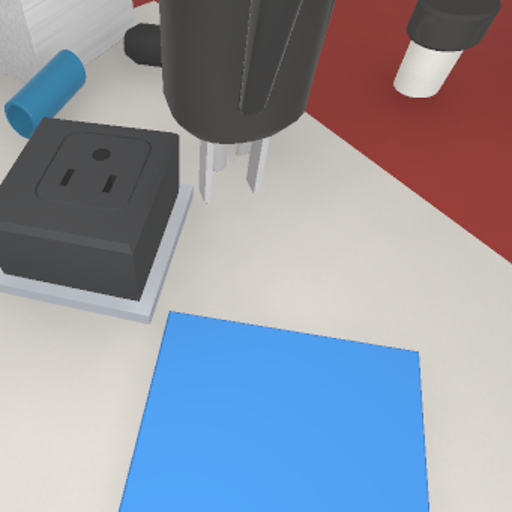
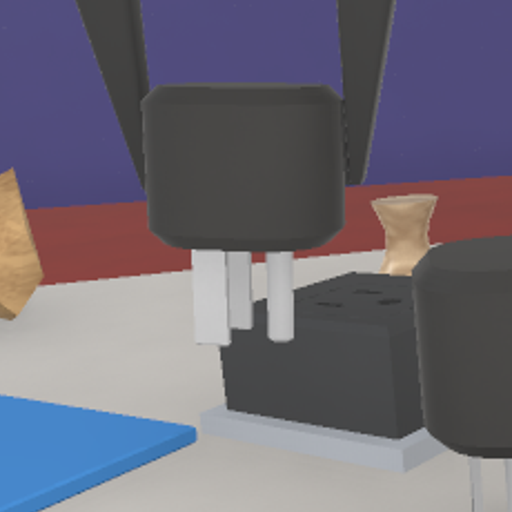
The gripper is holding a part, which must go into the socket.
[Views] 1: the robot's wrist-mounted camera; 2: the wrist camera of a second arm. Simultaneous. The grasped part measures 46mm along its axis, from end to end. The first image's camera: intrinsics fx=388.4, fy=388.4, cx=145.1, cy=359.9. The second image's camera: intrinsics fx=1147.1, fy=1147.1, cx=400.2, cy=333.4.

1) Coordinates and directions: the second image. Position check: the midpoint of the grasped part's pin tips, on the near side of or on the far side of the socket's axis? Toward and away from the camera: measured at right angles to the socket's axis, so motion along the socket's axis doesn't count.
Near side
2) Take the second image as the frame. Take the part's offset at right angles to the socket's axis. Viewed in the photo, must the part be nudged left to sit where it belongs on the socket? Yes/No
No
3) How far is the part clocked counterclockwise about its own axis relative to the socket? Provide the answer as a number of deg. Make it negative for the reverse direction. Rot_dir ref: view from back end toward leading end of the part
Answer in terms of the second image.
26
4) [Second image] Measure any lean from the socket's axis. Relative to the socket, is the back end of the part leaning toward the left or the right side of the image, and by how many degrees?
Toward the right side, 5 degrees
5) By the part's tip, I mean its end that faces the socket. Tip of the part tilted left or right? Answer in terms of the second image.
Left
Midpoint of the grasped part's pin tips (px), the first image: (223, 180)
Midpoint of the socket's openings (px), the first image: (94, 168)
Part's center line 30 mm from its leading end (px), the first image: (235, 43)
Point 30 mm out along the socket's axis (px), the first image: (68, 44)
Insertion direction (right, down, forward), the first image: [0.07, 0.44, 0.89]
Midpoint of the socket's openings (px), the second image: (367, 299)
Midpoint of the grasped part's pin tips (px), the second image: (251, 337)
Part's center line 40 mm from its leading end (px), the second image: (244, 120)
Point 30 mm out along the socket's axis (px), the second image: (355, 157)
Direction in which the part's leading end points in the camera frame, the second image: [0.00, 0.97, 0.25]
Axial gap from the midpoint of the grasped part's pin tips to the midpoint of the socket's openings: 0.7 mm
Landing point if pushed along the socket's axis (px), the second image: (251, 341)
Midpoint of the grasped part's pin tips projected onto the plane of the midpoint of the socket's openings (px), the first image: (222, 182)
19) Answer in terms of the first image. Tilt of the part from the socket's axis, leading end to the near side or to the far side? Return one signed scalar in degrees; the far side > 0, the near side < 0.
-5
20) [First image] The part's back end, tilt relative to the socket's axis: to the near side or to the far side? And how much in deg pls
Far side, 5°
